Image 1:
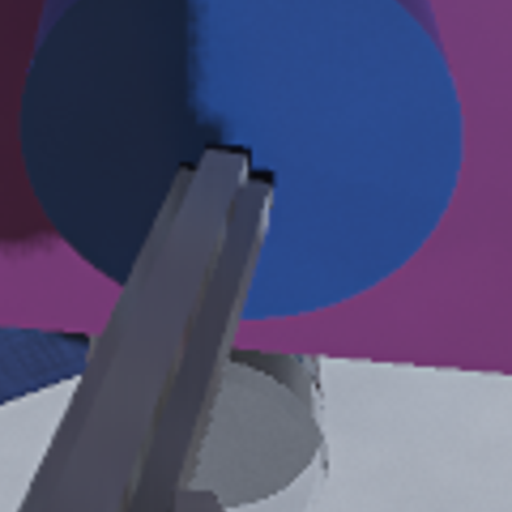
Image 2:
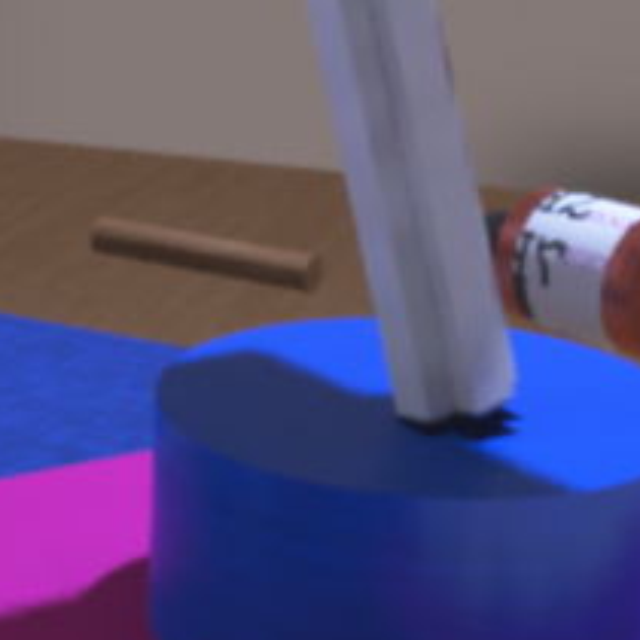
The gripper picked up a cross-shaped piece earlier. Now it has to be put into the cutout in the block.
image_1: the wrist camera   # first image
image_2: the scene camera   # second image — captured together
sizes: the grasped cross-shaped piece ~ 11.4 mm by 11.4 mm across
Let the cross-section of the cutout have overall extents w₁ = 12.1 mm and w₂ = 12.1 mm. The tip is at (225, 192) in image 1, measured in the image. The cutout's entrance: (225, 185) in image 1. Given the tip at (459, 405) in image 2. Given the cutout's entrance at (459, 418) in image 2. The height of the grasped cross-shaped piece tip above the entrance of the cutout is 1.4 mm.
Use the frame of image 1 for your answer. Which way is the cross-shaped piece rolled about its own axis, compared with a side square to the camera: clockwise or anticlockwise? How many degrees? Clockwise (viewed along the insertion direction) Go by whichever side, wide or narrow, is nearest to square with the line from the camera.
16° anticlockwise
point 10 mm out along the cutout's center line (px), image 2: (465, 321)
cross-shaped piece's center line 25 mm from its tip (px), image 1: (186, 293)
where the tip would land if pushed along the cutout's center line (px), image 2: (458, 418)
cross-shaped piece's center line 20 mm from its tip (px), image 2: (417, 209)
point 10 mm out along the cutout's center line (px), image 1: (225, 238)
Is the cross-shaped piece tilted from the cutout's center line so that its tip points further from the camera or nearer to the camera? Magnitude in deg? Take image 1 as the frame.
12° further
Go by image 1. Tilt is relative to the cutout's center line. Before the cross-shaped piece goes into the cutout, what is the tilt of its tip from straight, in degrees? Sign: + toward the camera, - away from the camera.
-12°
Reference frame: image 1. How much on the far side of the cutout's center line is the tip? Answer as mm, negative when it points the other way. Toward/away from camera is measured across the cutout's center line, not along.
0
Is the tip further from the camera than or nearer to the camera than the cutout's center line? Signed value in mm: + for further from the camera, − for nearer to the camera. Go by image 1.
0
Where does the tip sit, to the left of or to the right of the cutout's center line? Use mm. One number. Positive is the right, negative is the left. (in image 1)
0
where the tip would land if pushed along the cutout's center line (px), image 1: (225, 185)
